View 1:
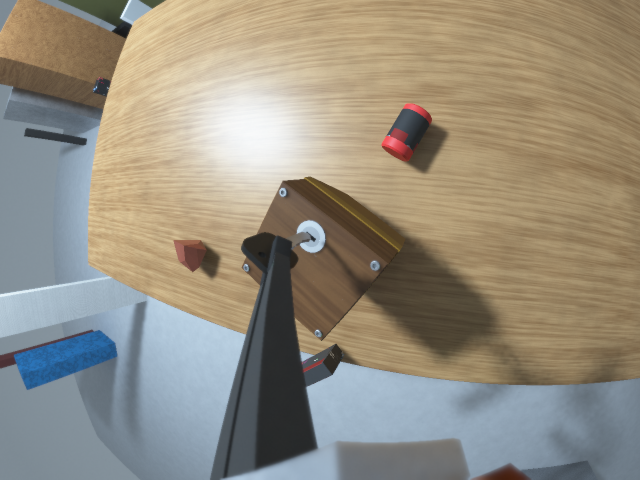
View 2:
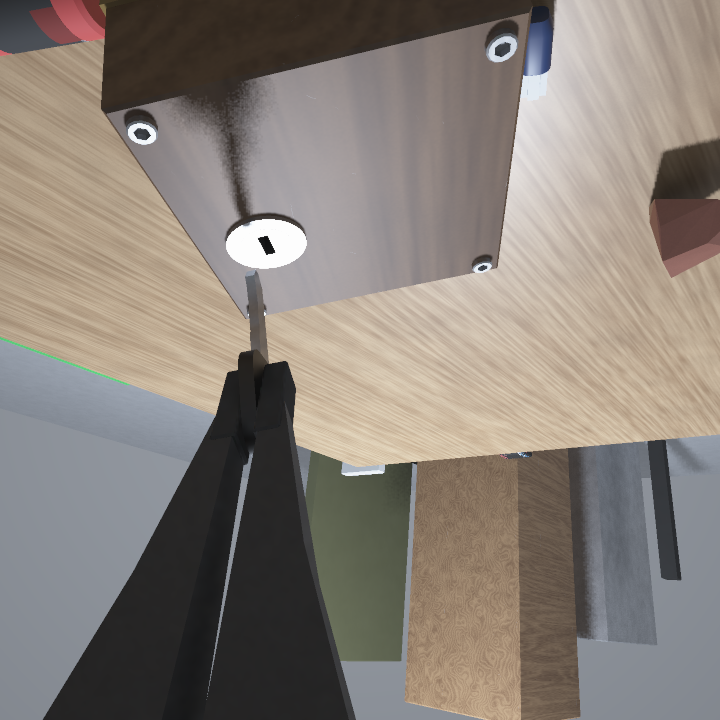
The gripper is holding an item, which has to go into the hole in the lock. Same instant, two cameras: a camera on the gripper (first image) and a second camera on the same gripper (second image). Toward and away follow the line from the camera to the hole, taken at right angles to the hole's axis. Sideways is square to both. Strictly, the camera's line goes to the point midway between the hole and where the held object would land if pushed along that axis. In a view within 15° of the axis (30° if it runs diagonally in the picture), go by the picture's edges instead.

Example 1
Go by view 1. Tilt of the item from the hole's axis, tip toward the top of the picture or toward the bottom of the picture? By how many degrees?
0°

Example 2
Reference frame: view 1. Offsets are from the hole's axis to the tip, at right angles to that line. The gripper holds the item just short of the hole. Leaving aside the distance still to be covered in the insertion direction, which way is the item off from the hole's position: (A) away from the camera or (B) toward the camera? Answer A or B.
B

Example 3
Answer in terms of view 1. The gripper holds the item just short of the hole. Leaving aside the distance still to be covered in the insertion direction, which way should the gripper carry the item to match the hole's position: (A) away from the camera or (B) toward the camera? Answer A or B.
A

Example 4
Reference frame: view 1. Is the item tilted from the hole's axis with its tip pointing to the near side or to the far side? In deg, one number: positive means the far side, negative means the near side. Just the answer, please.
0
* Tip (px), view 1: (308, 235)
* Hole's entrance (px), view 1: (310, 236)
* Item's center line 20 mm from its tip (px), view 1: (290, 244)
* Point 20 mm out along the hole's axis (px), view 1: (293, 244)
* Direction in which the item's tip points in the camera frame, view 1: [0.45, -0.24, 0.86]
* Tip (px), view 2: (252, 272)
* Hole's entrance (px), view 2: (266, 245)
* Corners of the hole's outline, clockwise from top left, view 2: (257, 237), (267, 235), (276, 252), (266, 255)
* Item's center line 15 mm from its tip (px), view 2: (257, 324)
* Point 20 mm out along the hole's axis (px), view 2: (273, 311)
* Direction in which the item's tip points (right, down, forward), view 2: [-0.14, -0.90, 0.42]
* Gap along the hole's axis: 8.3 mm
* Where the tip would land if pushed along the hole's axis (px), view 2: (250, 246)
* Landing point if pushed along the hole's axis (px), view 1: (314, 232)
